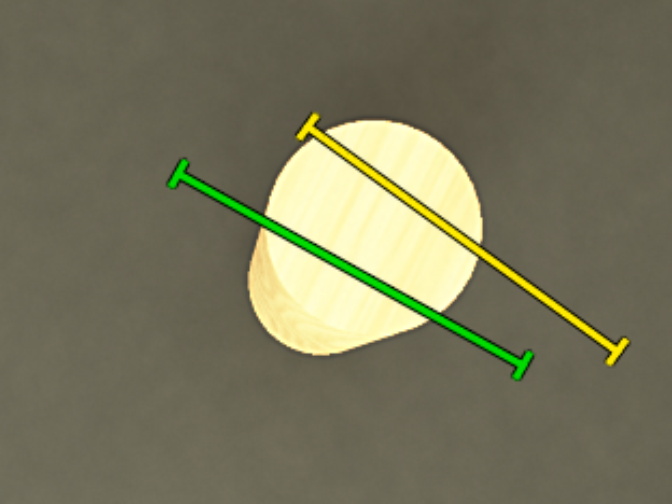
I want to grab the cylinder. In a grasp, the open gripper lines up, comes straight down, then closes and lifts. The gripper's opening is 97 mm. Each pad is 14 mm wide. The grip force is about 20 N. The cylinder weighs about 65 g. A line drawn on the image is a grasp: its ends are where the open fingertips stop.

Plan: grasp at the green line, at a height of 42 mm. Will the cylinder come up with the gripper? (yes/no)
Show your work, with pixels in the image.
Open fingertips: (178, 173) and (522, 365)
Way in: clear.
The fingers overlap it by 27 mm from their tips.
Width at the pads: 44 mm
Once gripped, the pads press on it head-on.
Weight: about 65 g
Center of mass: (342, 259), 3 mm horizontally from the middle of where it's gripped
The pads can hold that.
Answer: yes
